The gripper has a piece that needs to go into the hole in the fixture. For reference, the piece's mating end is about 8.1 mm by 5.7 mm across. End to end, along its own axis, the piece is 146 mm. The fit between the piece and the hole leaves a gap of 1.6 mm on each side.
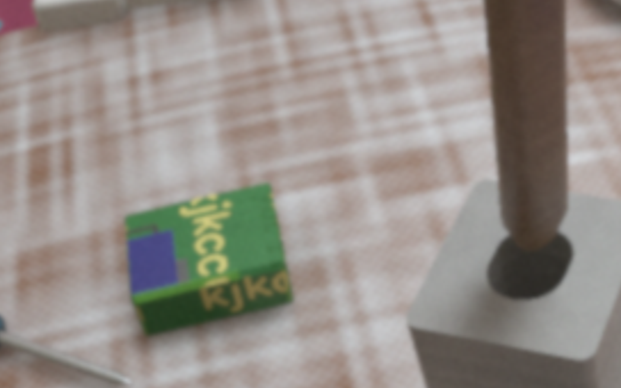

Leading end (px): (536, 236)
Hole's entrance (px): (530, 262)
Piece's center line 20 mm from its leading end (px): (529, 103)
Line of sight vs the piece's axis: 41°
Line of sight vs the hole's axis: 44°
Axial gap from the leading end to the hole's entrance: 1 mm
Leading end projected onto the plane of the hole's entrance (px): (537, 243)
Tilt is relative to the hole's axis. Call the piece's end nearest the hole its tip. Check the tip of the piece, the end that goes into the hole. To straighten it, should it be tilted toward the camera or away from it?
Toward the camera
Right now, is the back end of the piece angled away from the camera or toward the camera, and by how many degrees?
Toward the camera, 4 degrees
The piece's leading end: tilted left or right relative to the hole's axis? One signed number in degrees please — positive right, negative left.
-4
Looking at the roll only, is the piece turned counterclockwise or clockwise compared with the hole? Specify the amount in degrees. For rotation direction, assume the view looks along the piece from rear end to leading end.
28° clockwise
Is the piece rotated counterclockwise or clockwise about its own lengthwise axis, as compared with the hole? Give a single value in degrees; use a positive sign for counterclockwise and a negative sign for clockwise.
-28
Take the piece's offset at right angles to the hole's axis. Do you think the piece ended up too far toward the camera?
No
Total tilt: 5°
